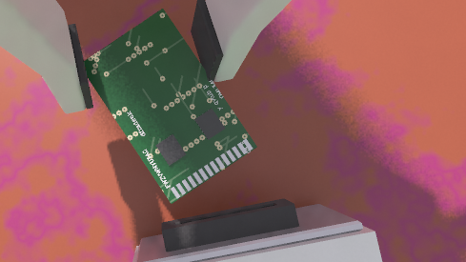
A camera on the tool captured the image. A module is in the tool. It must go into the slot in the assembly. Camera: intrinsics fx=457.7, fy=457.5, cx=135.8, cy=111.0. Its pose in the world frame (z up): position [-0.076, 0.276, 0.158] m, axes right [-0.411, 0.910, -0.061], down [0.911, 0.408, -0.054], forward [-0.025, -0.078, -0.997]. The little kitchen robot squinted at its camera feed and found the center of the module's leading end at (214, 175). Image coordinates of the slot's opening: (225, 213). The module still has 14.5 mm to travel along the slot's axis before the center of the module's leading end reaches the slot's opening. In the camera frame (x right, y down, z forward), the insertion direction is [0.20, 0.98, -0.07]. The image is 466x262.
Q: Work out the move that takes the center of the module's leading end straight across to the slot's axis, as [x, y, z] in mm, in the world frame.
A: [-1.3, 1.8, -14.7]
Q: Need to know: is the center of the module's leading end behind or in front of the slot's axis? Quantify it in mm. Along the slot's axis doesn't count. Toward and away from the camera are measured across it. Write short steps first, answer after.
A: Tip at (214, 175), slot at (225, 213)
Gap along the axis ≈ 14.5 mm
Pushed straight in, it lands at (224, 223)
Its miss has a component of 9.4 px toward the viewer
Scale that way ≈ 0.63 px/mm
Offset = 9.4 / 0.63 = 14.9 mm
Answer: In front, 14.9 mm
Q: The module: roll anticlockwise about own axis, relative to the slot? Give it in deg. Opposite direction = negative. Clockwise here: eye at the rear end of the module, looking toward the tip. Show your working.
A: Across its tip, its midline runs from (171, 203) to (257, 147)
Matched to the slot, that would run from (171, 203) to (257, 147)
So it's rolled about 0°
Answer: 0
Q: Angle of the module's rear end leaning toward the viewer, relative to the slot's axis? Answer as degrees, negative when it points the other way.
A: +4
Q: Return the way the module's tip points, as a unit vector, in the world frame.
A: [0.53, 0.85, -0.02]
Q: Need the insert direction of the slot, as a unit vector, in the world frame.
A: [0.81, 0.59, 0.00]
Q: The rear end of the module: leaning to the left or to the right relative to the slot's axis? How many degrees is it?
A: Left, 22°
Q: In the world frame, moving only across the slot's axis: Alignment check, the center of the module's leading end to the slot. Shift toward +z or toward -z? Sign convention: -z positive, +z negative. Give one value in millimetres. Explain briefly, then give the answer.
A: Move to the right ≈ 0.8 mm, along [-0.58, 0.81, 0.09]
Move away from the viewer ≈ 14.8 mm, along [-0.05, 0.07, -1.00]
z: 0.8 × 0.09 + 14.8 × -1.0 = -14.7 mm
Answer: +14.7
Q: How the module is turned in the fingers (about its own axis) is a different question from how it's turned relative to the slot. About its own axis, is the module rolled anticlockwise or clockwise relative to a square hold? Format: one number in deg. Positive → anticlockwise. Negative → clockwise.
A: -7
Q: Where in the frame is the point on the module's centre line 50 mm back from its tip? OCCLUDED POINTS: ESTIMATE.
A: (122, 39)
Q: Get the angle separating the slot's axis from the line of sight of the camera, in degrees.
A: 79°
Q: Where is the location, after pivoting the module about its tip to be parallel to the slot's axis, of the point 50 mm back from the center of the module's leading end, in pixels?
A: (179, 15)
